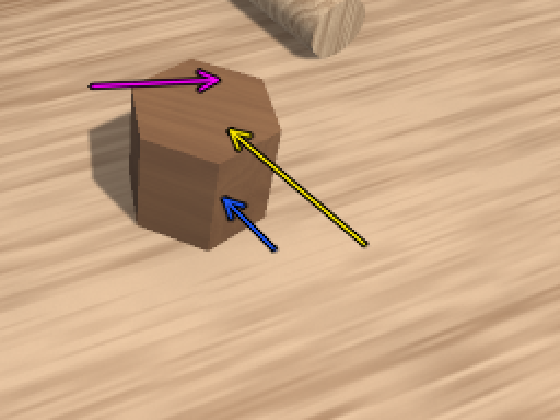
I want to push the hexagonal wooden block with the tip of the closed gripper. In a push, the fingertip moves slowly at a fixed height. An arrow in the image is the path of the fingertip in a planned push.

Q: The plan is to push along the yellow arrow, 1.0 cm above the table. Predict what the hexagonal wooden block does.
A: It slides, and turns counterclockwise by about 25° (seen from above).
